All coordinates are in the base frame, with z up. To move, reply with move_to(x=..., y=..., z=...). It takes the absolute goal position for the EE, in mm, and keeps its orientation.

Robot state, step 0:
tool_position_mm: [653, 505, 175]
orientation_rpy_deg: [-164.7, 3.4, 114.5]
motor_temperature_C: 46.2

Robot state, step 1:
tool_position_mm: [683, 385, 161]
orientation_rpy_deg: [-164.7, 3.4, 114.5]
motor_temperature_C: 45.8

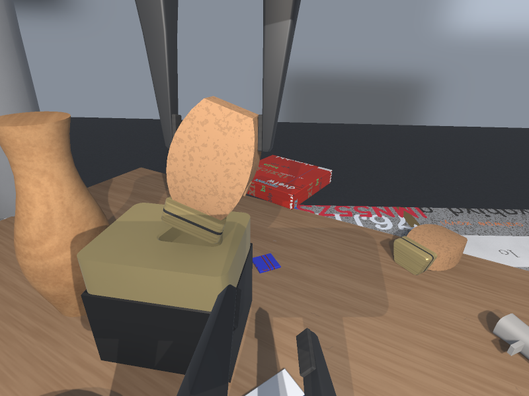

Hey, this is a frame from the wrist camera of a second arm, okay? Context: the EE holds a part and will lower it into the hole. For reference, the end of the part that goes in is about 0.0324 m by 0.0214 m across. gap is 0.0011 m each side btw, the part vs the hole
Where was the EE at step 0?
[653, 505, 175]
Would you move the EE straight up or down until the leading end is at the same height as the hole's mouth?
move_to(x=683, y=385, z=154)
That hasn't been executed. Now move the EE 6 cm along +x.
move_to(x=743, y=385, z=161)
